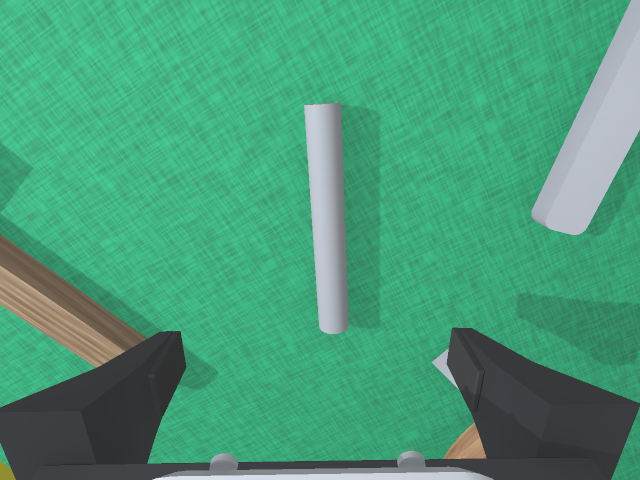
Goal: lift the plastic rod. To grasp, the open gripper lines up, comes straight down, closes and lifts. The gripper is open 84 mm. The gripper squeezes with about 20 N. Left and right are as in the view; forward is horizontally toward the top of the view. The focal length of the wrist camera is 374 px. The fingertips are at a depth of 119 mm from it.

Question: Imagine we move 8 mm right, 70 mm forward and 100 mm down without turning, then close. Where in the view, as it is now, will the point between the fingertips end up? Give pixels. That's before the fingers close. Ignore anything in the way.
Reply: (331, 104)

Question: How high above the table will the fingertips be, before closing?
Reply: 9 mm

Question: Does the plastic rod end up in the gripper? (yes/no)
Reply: yes
